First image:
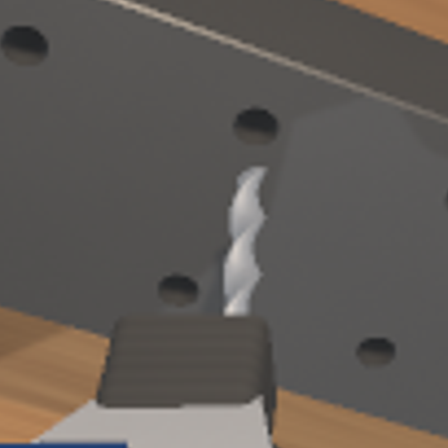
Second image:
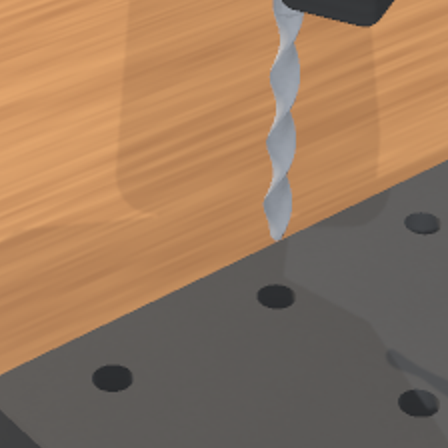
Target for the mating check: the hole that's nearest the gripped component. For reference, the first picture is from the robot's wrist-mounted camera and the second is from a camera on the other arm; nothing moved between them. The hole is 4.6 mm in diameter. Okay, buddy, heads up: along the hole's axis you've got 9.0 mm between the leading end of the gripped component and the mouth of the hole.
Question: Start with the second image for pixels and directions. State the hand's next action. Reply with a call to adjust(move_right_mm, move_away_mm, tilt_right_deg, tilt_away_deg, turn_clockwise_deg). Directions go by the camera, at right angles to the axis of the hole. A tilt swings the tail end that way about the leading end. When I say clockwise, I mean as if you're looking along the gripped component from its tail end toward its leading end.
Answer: adjust(0.5, -0.2, 0, 0, 0)
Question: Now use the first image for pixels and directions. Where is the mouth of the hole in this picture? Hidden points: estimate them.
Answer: (256, 127)
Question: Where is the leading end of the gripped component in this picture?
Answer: (251, 175)
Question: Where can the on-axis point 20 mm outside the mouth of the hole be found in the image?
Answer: (244, 252)
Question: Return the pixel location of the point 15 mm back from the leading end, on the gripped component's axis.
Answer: (242, 276)
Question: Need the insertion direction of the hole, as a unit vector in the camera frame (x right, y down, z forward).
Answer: [-0.04, -0.60, 0.80]
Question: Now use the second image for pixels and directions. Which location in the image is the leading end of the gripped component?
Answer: (276, 232)
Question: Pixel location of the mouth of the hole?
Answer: (276, 296)
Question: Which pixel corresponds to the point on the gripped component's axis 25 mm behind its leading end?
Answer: (287, 36)
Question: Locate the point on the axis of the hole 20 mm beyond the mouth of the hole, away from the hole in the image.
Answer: (284, 151)
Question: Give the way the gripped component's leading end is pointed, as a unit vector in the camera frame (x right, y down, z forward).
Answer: [-0.02, 0.73, 0.68]
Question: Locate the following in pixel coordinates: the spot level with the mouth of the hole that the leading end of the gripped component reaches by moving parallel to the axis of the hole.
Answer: (272, 295)
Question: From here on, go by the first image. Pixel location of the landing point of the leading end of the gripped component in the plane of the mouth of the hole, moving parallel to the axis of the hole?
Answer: (256, 123)
